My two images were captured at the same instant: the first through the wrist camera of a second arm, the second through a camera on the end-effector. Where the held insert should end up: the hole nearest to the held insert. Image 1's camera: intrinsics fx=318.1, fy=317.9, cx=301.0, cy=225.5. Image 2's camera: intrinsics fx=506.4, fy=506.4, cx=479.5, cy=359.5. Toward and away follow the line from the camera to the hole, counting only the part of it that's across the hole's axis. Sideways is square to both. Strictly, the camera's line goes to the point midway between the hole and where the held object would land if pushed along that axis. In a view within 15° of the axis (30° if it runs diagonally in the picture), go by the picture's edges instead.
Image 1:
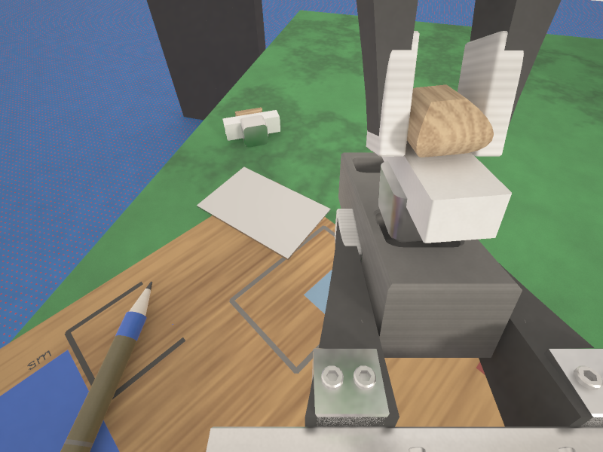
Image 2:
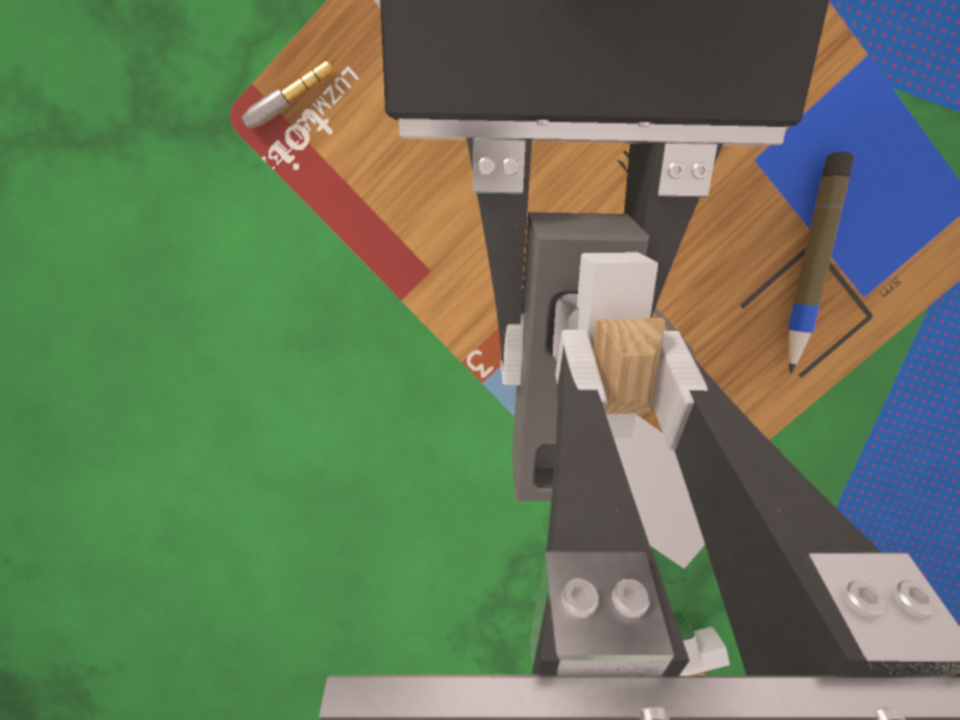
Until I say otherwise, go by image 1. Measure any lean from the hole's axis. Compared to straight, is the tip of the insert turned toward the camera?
No
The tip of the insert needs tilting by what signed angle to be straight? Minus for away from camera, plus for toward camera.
+9°
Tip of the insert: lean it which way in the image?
Left
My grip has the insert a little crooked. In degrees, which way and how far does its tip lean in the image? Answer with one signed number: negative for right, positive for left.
-2°
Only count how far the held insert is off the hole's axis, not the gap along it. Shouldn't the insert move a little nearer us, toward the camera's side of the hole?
No
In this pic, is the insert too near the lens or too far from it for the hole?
Too near
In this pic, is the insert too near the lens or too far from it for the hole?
Too near
